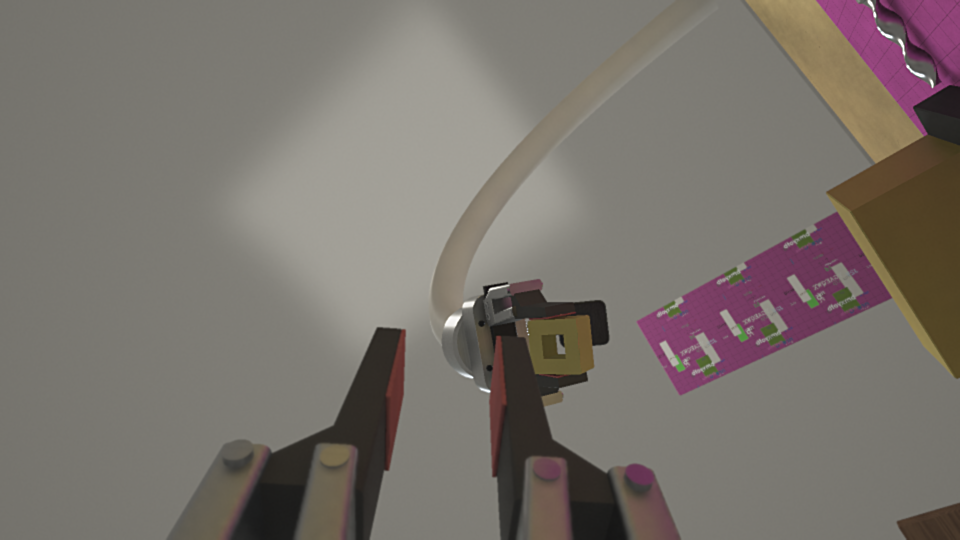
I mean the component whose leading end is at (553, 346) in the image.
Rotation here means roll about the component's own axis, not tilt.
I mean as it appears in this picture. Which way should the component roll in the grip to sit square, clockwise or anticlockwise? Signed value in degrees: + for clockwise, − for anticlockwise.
-5
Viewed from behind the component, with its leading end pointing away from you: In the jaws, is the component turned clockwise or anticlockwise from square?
anticlockwise
